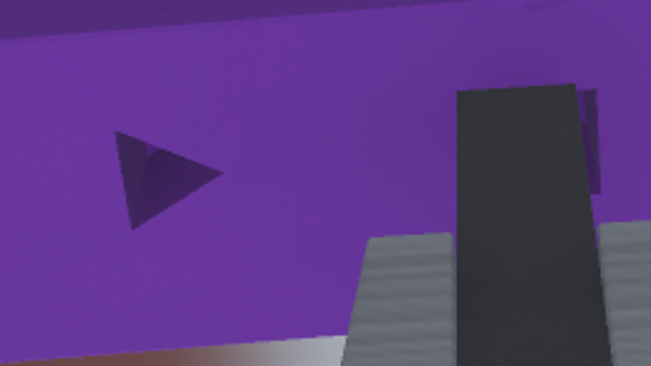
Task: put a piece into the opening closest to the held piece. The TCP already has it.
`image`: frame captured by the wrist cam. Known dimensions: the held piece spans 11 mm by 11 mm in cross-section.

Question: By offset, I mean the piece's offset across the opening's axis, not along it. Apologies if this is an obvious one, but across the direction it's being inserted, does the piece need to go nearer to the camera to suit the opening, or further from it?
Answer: further

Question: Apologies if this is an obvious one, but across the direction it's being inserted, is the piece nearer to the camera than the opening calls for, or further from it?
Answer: nearer

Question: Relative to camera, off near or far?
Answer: Near

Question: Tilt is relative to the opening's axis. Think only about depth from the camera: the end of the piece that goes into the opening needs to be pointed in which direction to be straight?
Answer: Toward the camera

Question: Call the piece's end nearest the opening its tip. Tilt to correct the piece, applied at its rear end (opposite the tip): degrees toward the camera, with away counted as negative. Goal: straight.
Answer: -1.7°

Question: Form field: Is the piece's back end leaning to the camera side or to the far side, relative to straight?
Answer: The back end leans 1.7° to the camera side.

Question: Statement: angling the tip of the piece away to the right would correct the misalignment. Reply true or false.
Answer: false

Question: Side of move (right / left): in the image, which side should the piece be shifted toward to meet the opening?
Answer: Right
